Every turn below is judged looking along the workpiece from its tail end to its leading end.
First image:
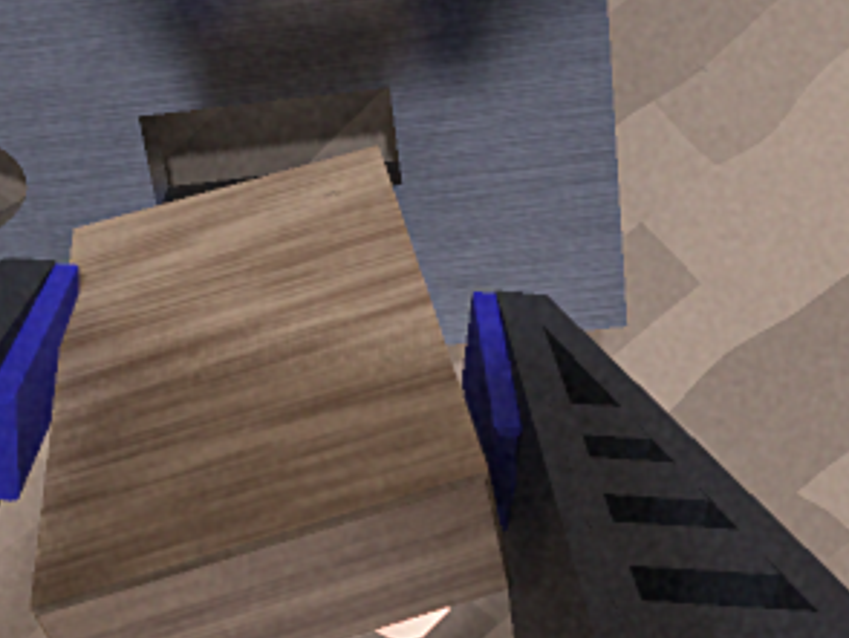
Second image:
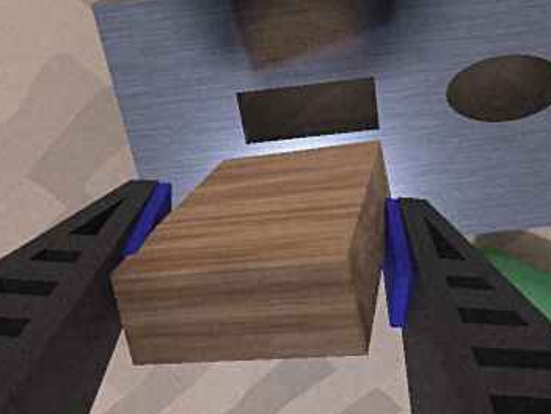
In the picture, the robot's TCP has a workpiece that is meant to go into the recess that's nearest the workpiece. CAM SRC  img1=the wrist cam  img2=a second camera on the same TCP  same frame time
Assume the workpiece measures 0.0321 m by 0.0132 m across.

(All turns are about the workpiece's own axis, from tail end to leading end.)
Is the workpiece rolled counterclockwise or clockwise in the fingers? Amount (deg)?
Counterclockwise, 16°
